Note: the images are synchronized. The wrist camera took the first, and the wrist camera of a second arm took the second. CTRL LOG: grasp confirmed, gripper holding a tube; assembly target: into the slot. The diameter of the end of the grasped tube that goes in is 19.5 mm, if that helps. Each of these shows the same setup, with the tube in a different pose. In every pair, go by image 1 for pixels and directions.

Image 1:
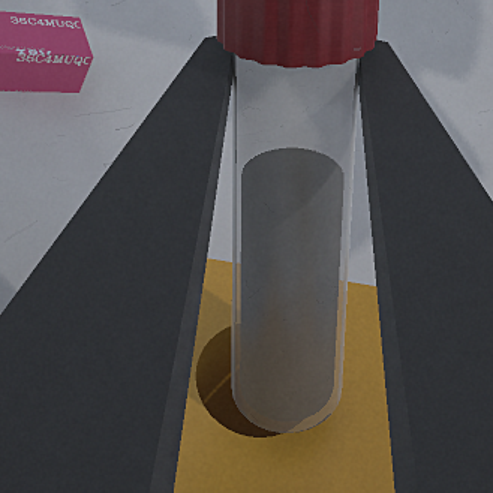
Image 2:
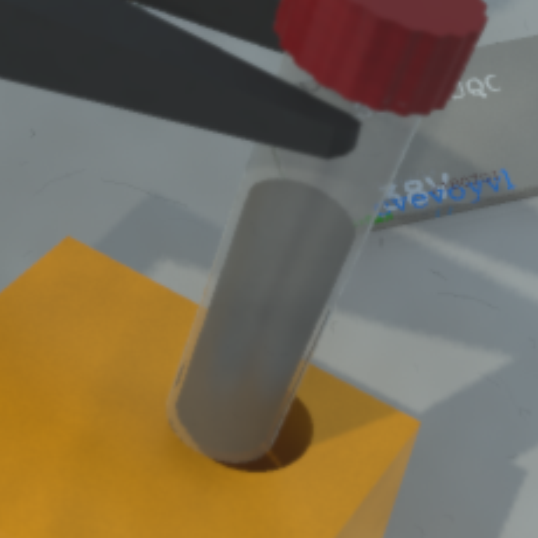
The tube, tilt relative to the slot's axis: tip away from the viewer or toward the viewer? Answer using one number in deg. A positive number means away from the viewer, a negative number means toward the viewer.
-7
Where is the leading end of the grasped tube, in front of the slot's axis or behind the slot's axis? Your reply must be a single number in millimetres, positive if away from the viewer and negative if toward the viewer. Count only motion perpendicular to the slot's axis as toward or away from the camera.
-2.7
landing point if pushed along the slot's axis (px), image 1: [284, 397]
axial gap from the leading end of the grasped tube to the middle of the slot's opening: 2.4 mm

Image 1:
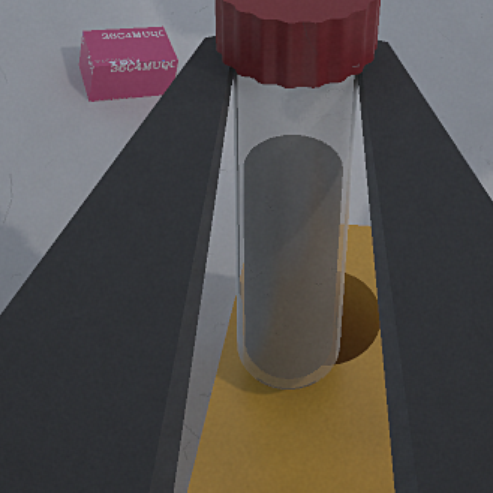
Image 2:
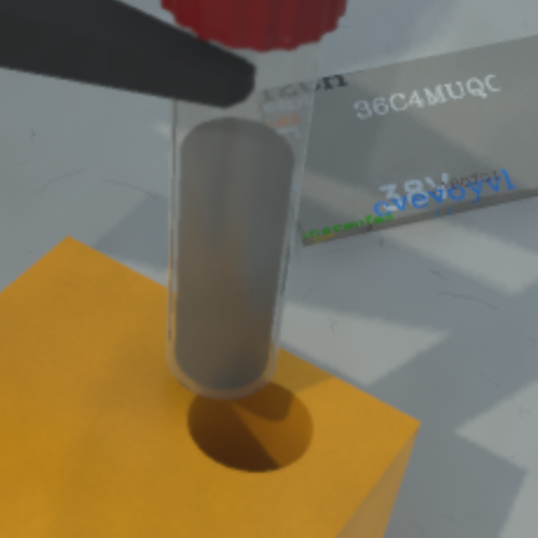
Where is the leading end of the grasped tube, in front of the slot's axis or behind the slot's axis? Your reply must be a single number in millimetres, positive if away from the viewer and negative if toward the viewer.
-9.3
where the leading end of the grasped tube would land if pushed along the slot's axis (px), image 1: [289, 358]
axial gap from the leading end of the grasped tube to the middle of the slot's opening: 4.1 mm

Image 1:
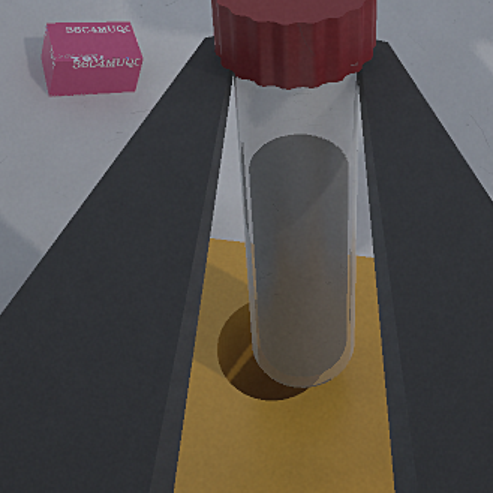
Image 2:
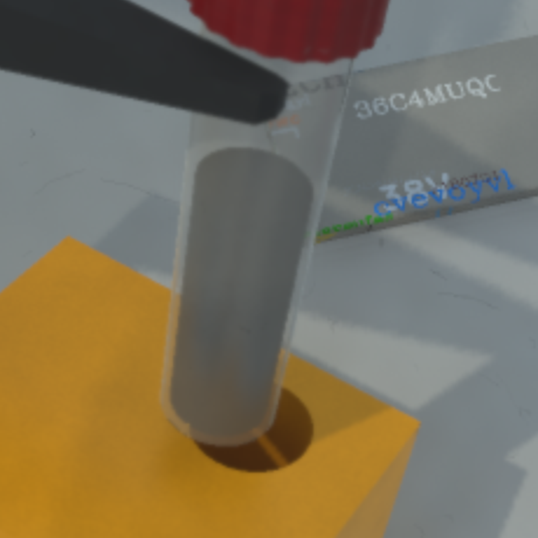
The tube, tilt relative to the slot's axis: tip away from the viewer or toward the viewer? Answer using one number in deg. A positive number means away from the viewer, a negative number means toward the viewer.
-1
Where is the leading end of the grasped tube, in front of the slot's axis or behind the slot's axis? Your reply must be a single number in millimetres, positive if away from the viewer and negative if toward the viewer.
-4.3
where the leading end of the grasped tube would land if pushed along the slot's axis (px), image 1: [302, 366]
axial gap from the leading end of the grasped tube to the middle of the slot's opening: 7.1 mm

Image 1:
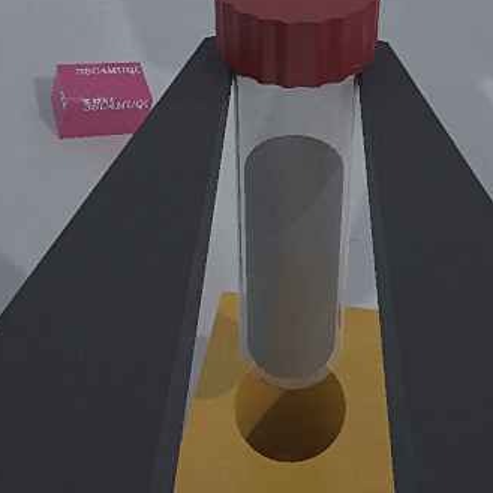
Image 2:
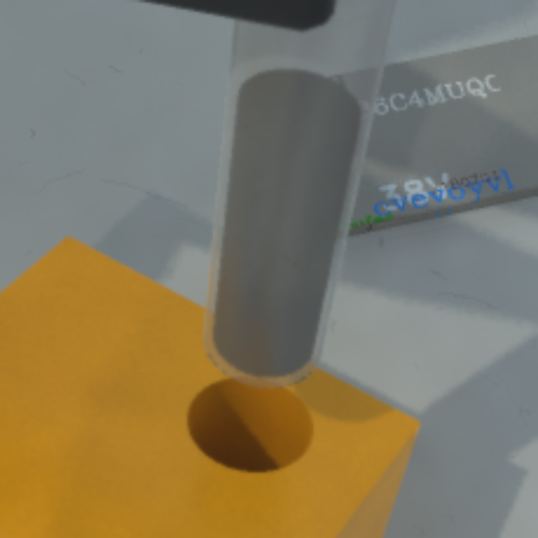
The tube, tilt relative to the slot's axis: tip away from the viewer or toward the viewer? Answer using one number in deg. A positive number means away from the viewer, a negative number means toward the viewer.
0
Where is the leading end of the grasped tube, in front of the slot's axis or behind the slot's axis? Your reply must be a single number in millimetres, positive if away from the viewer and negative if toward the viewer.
0.0
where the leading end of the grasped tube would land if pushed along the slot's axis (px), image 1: [289, 404]
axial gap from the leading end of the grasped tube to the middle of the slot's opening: 17.8 mm
